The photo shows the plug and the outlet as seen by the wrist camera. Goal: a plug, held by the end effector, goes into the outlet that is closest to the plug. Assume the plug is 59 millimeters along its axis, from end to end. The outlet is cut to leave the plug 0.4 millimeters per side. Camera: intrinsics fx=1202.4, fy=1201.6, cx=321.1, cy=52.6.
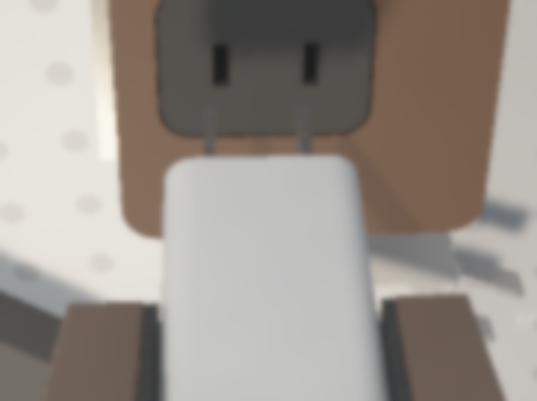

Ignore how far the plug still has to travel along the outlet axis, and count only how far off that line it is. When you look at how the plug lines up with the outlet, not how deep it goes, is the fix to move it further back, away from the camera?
No
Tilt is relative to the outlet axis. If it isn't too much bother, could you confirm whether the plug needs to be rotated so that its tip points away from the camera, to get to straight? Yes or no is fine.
Yes
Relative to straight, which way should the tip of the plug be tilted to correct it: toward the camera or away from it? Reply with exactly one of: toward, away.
away
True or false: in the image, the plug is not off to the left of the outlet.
False
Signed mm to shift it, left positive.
-2.0 mm
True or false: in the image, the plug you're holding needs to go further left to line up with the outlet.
False
